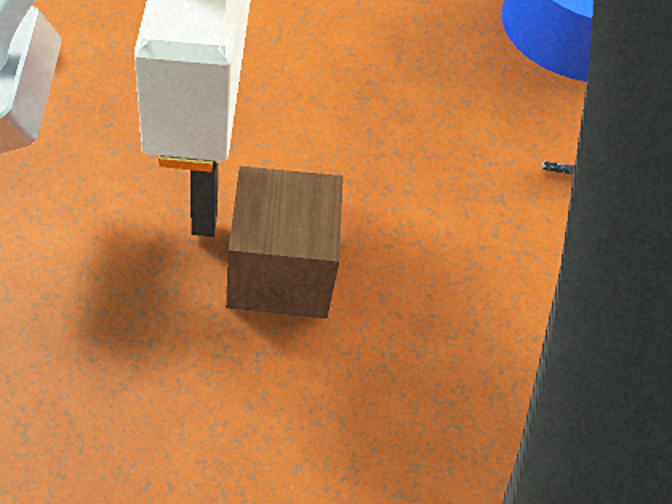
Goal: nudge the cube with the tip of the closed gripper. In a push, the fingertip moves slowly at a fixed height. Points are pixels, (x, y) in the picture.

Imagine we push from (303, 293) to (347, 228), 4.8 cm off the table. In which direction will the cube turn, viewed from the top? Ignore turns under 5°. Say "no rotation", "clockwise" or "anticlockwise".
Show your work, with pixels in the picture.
In the picture, it goes mostly up.
The center of mass is at (283, 242). Projected to the push's height, it's at (286, 216).
The push's line passes right of the center of mass.
Pushing up, right of the center of mass, turns it counterclockwise.
Answer: anticlockwise
